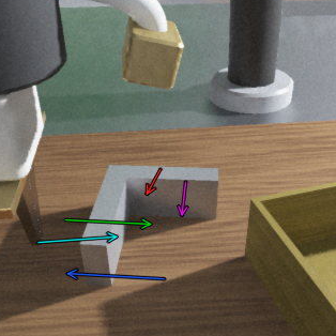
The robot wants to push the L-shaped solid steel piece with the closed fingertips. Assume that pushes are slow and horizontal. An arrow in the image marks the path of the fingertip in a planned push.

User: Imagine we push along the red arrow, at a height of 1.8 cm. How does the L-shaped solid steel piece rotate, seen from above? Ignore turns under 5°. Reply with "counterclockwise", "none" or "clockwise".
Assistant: none

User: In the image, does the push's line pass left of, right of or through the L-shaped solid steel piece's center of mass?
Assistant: Through it

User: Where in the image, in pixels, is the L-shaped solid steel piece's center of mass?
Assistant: [138, 207]

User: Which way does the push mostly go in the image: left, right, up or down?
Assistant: down

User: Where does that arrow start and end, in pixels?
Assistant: From [160, 169] to [146, 193]
